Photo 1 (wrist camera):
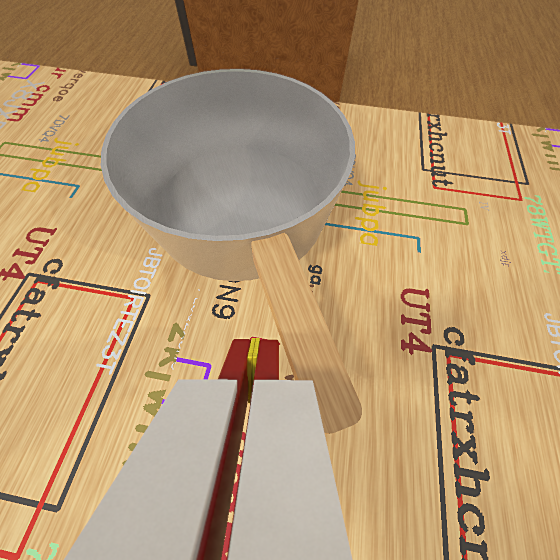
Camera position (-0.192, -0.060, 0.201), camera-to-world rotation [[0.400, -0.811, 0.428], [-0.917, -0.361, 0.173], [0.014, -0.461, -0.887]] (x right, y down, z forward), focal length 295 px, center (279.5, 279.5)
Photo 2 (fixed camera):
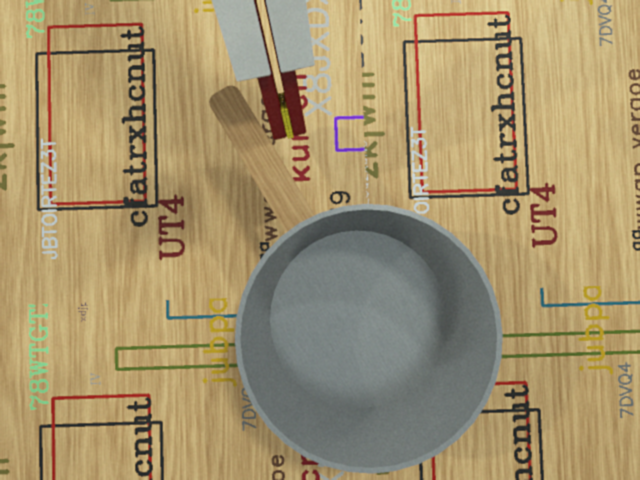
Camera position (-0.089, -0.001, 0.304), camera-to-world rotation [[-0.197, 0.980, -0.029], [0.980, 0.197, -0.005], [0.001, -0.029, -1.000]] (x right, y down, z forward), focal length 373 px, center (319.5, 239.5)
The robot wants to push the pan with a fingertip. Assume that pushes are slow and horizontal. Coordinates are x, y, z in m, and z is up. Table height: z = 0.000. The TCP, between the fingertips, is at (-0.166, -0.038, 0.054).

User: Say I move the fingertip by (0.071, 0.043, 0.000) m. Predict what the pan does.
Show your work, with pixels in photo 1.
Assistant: The push goes from (255, 358) to (242, 224).
In photo 1, it goes mostly up.
The center of mass is at (239, 190). Projected to the push's height, it's at (235, 160).
The push's line passes through the center of mass.
Pushing up, through the center of mass, slides it with almost no turn.
Answer: It slides along with almost no turn.

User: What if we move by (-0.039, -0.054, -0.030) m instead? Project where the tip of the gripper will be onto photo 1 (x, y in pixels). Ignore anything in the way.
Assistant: (323, 488)

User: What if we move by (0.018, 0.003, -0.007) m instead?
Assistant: (266, 329)
